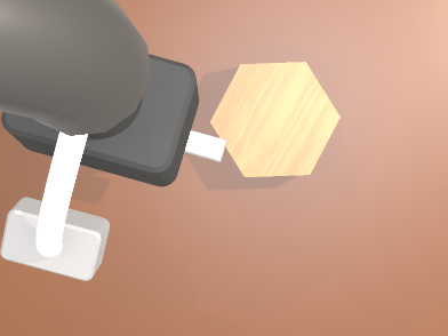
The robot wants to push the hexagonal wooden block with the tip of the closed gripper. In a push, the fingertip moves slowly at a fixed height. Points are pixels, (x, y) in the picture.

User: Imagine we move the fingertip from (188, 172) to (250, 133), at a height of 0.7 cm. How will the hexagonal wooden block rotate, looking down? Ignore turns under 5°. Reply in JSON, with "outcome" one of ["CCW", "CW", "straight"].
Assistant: {"outcome": "straight"}
